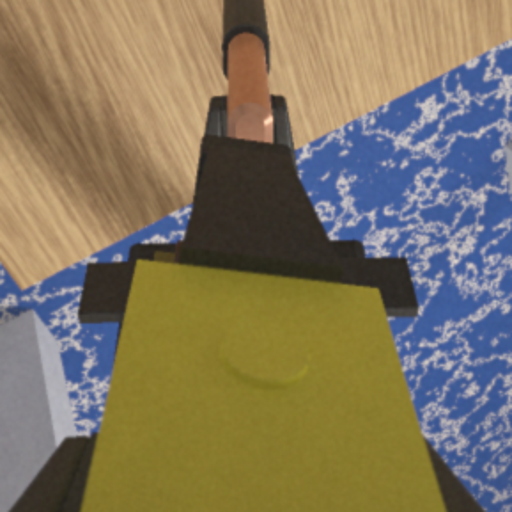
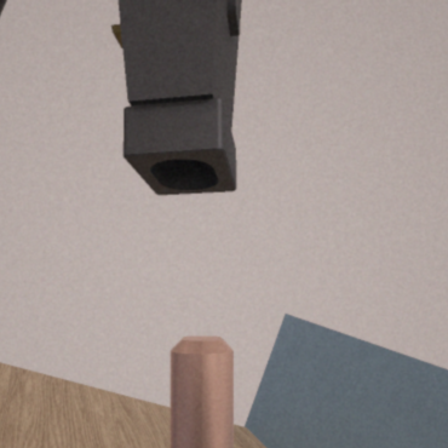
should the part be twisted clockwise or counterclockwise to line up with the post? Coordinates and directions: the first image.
counterclockwise
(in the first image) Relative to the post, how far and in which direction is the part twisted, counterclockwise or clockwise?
It's twisted 9.2° clockwise.
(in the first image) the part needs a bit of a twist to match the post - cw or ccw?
ccw
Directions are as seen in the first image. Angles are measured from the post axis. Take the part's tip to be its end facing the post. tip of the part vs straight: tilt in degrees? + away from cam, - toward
+3.7°
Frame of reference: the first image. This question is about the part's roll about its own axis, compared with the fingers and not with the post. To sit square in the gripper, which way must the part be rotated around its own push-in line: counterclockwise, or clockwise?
It must be rotated counterclockwise, by 9.2 degrees.
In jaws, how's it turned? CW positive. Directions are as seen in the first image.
+9.2°
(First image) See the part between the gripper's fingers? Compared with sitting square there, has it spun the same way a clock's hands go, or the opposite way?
It has spun the same way as a clock's hands, by 9.2°.
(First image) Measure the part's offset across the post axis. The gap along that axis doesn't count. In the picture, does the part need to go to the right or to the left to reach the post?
It needs to go to the right.
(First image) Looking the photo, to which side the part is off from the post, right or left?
Left
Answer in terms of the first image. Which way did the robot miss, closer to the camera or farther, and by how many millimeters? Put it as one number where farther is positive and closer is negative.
-4 mm
